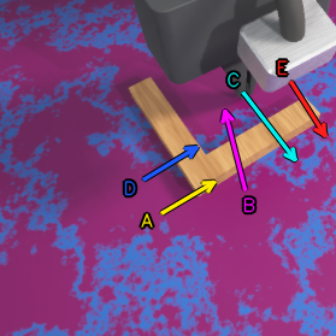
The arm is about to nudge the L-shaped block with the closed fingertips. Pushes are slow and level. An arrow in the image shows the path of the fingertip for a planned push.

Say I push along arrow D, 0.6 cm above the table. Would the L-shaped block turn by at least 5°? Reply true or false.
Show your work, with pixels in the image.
The push goes from (144, 179) to (196, 147).
In the image, it goes mostly right.
The center of mass is at (215, 135).
The push's line passes through the center of mass.
Pushing right, through the center of mass, slides it with almost no turn.
Answer: false
